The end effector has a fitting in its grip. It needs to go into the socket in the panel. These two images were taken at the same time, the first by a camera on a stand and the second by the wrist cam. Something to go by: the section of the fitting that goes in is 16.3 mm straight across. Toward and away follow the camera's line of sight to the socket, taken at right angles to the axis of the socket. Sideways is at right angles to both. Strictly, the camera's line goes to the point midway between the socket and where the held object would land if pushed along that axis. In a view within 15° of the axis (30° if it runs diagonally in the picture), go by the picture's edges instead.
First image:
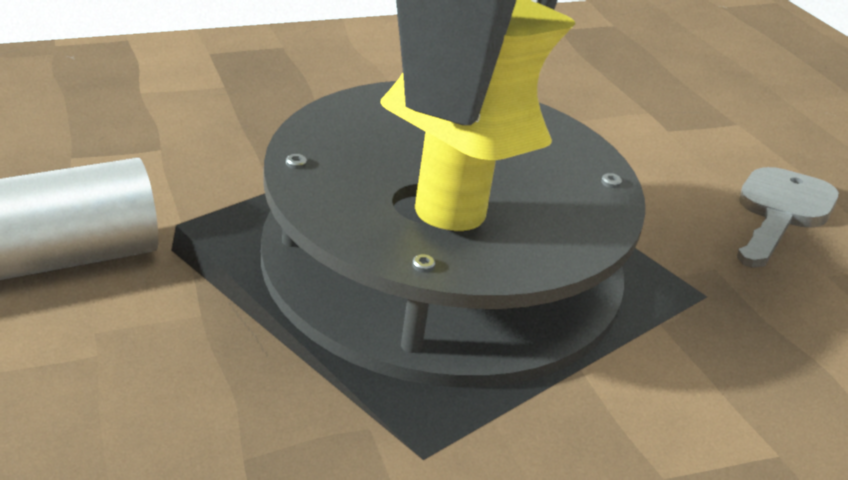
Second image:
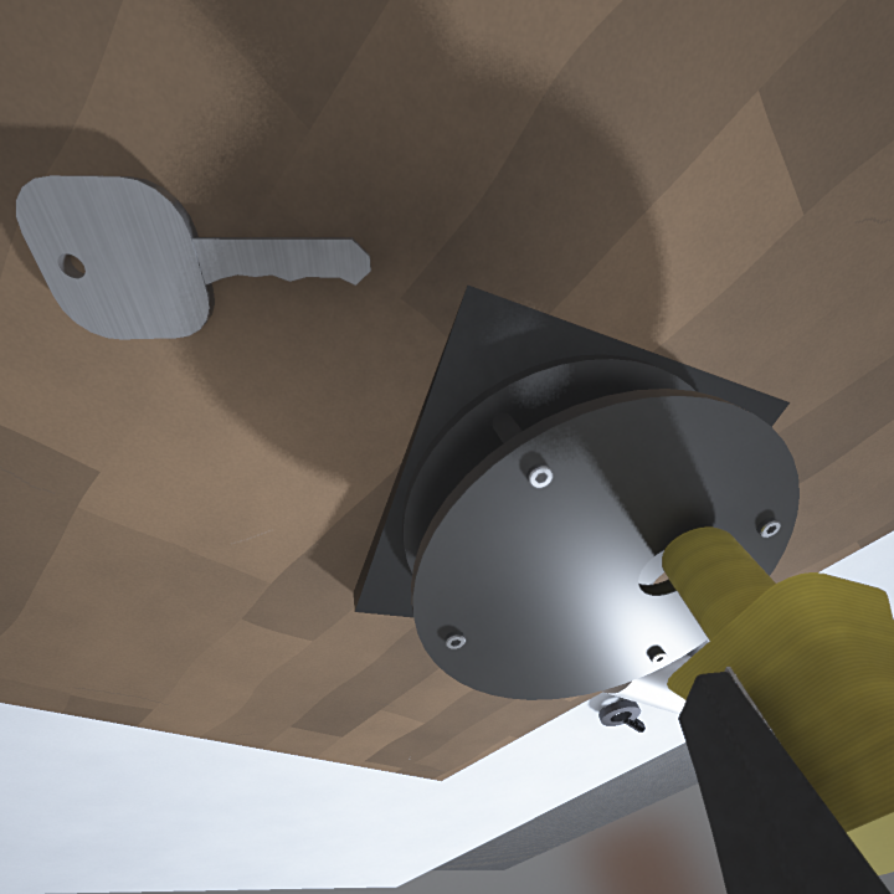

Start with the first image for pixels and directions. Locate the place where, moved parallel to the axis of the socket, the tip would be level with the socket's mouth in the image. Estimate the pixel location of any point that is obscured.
(449, 220)
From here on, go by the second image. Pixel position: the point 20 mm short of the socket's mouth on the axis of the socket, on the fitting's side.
(735, 644)
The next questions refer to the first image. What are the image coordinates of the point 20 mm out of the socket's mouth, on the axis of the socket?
(437, 130)
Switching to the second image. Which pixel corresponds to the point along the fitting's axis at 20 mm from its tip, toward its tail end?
(756, 630)
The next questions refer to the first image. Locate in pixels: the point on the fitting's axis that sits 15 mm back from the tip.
(459, 154)
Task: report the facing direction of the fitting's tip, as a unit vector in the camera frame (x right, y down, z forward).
[-0.13, 0.86, 0.49]
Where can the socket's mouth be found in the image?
(427, 203)
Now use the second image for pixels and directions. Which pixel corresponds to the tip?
(695, 552)
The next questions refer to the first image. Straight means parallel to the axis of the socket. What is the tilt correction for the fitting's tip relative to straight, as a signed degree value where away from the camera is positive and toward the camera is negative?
+7°
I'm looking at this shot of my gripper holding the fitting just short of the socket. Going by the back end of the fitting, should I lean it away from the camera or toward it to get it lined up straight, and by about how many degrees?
Toward the camera, 7°
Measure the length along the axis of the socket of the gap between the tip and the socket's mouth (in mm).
1.8
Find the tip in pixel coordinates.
(450, 213)
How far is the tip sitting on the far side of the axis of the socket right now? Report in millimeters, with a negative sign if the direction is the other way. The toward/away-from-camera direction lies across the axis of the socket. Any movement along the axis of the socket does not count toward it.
-5.5
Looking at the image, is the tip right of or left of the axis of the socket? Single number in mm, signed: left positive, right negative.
-5.6
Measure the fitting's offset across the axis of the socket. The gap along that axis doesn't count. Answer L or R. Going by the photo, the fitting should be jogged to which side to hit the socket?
L
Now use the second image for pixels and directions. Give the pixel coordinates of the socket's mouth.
(671, 571)
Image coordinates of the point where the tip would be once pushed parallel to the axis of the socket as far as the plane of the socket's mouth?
(690, 546)
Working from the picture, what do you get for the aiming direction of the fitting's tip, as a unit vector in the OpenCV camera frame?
[-0.05, -0.54, 0.84]
